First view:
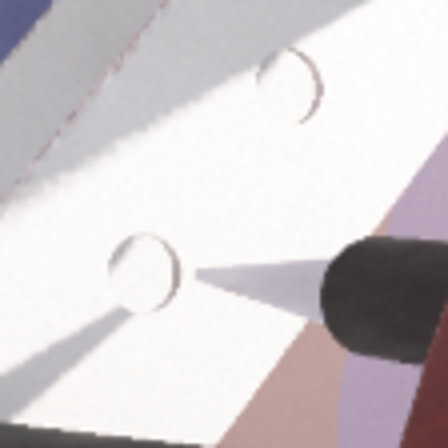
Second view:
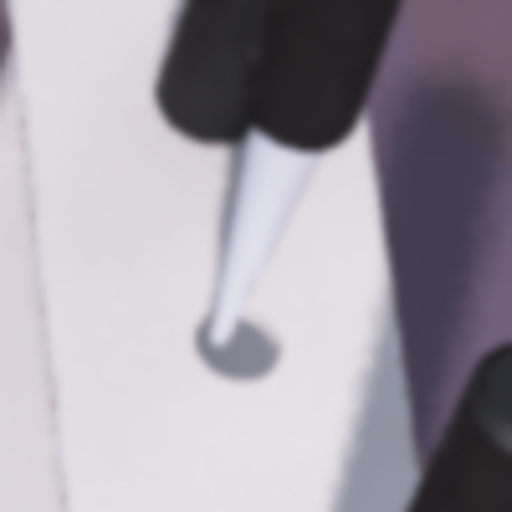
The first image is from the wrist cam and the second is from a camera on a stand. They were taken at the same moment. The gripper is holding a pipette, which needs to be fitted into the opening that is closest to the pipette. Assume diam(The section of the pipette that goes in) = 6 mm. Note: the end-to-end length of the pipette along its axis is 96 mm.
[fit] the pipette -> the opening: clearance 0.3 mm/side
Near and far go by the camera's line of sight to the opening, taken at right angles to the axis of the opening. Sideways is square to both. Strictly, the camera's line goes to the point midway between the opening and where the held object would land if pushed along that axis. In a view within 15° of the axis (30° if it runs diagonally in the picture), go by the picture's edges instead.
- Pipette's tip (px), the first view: (200, 274)
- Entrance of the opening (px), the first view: (144, 273)
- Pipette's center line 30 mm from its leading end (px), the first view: (376, 296)
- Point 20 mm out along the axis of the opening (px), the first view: (261, 270)
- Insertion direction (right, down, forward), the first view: [-0.60, -0.03, 0.80]
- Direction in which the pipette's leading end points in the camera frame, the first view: [-0.56, -0.09, 0.82]
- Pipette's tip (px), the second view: (219, 337)
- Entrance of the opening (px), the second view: (237, 343)
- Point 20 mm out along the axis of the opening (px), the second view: (295, 207)
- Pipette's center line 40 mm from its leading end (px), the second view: (330, 17)
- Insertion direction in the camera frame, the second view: [-0.06, 0.62, 0.78]
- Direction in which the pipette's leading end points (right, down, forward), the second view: [-0.05, 0.67, 0.74]
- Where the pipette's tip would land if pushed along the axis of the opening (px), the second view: (208, 363)
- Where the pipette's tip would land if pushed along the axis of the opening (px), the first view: (178, 275)
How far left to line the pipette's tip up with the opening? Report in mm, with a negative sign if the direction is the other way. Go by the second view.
-1.4
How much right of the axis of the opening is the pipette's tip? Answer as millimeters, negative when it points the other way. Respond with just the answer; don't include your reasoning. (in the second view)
-1.4
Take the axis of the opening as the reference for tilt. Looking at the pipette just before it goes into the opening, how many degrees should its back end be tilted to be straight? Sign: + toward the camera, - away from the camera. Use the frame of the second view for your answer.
+4°
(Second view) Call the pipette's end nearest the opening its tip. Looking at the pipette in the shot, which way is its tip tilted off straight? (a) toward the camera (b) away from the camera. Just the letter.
a
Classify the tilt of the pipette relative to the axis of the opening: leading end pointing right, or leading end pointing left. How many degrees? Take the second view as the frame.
Right, 2 deg
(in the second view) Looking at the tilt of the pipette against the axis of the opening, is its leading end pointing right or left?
Right
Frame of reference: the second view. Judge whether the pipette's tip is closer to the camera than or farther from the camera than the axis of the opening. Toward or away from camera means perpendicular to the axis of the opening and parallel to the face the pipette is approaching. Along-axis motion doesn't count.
Closer
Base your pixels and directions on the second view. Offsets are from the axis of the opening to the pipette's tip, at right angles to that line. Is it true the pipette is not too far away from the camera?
Yes
